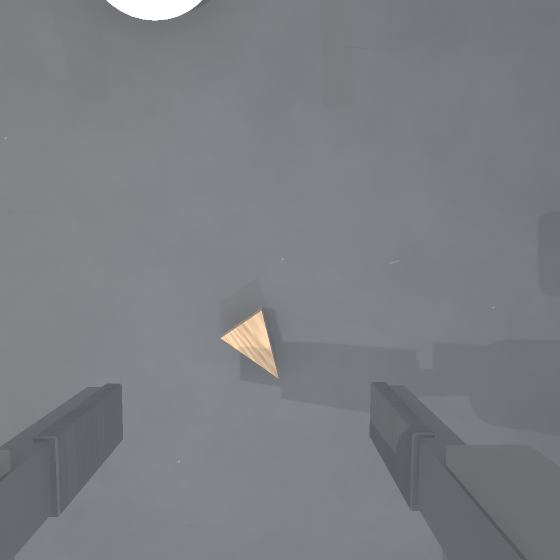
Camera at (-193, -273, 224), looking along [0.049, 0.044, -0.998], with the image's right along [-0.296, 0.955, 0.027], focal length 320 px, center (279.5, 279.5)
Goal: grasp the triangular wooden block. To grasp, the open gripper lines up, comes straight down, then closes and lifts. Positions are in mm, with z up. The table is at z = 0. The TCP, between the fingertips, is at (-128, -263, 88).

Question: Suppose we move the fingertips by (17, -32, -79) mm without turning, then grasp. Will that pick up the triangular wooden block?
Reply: Yes.

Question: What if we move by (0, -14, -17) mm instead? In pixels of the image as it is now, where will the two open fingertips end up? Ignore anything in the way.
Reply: (110, 386) and (331, 385)

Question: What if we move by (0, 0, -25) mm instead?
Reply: (145, 388) and (354, 387)

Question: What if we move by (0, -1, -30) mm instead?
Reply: (147, 384) and (351, 383)
